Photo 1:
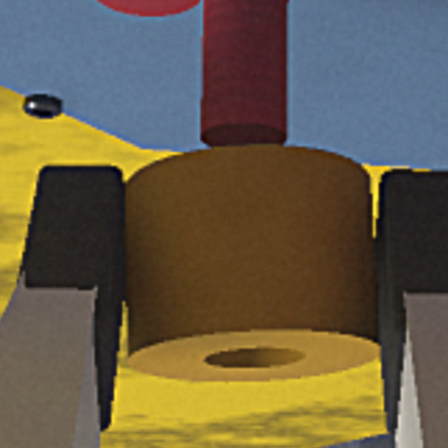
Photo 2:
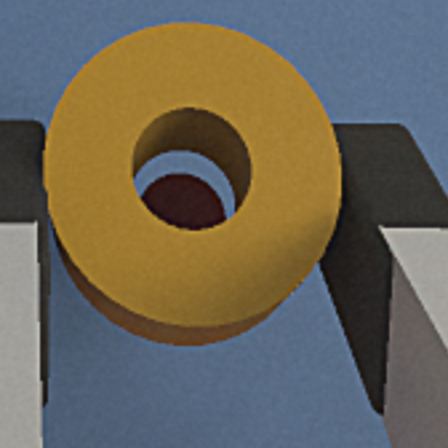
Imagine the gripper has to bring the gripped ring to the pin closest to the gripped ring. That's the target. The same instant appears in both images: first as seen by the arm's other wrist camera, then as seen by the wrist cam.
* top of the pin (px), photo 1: (243, 138)
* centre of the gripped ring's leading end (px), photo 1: (247, 184)
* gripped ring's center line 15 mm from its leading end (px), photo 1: (252, 317)
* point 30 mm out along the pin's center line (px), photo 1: (239, 405)
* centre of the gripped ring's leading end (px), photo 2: (181, 205)
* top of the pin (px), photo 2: (181, 219)
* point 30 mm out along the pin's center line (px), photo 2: (215, 167)
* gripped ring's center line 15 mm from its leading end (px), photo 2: (189, 177)
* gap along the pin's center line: 5.2 mm
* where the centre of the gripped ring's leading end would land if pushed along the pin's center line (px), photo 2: (176, 212)
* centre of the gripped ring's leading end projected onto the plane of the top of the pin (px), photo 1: (247, 140)
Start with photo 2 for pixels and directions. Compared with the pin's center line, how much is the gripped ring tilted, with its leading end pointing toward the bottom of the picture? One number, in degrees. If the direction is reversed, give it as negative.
1
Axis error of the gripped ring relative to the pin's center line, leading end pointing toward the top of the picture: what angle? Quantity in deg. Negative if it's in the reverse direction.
-1
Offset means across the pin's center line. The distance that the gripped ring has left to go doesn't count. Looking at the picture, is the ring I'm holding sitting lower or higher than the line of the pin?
higher
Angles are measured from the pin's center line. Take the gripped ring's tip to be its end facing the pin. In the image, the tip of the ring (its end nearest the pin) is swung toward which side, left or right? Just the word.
right
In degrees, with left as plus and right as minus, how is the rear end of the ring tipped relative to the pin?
+3°
